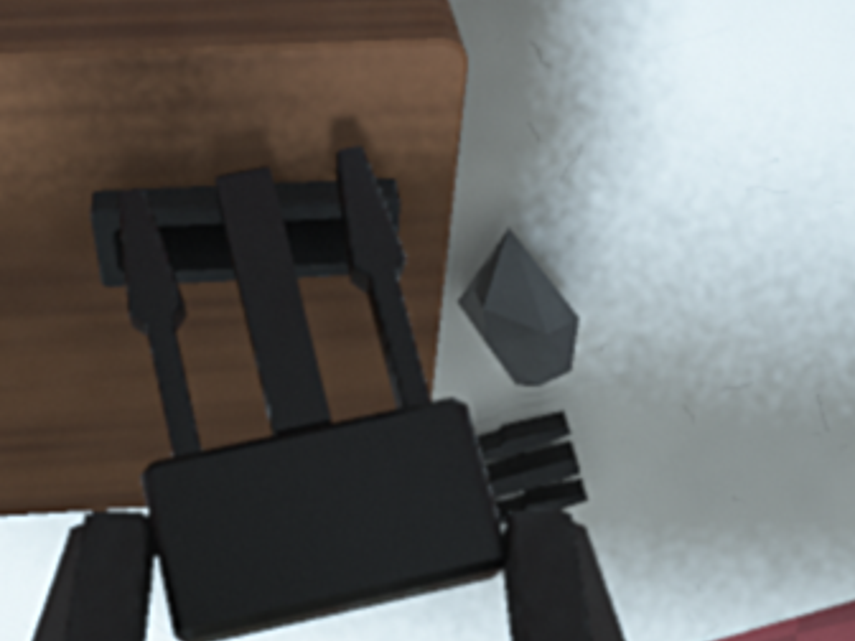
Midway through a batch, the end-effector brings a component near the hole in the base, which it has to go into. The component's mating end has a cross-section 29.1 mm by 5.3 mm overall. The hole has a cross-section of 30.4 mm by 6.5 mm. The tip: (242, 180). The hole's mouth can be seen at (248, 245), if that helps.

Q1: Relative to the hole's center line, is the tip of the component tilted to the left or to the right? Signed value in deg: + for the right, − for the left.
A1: -8
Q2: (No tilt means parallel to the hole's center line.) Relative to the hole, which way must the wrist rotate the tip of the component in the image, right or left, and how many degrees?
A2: Right, 8 degrees
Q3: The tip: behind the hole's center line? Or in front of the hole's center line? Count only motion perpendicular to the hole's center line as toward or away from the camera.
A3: in front
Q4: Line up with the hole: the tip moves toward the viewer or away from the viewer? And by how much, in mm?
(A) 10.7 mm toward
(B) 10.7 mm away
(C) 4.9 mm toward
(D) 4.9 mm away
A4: B
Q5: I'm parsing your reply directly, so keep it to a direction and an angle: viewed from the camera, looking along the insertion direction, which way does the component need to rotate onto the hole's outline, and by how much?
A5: clockwise 3°
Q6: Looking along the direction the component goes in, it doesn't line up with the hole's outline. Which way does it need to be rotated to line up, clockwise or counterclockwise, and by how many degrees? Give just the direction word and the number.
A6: clockwise 3
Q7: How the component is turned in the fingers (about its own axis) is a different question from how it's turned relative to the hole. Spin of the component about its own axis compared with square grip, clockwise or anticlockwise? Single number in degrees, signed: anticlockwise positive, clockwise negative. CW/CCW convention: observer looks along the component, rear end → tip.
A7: -2
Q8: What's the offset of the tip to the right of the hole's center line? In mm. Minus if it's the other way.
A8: -0.1
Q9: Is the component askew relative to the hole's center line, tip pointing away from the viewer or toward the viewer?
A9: toward
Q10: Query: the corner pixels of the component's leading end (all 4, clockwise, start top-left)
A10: (116, 192), (363, 144), (360, 169), (123, 215)
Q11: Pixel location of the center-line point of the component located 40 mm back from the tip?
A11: (328, 541)
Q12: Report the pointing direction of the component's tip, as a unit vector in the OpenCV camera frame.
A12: [-0.23, -0.94, 0.23]
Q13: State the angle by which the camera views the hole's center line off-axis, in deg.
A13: 37°
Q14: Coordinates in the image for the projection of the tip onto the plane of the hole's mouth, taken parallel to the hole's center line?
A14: (241, 164)
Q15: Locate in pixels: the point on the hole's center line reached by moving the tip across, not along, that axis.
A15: (250, 261)
